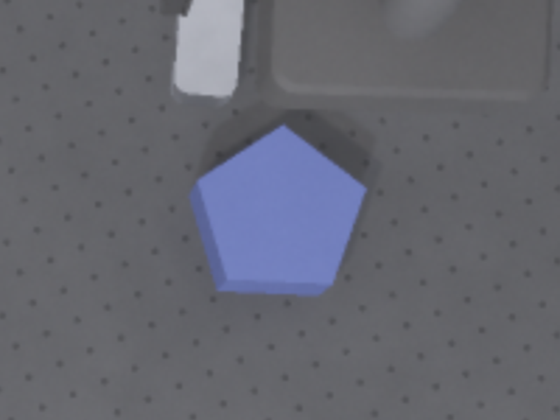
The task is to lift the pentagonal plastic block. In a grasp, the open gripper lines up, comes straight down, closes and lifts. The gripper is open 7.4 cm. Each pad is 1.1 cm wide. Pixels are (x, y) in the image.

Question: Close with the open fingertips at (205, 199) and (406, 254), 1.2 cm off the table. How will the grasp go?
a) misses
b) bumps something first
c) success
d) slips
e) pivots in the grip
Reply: b
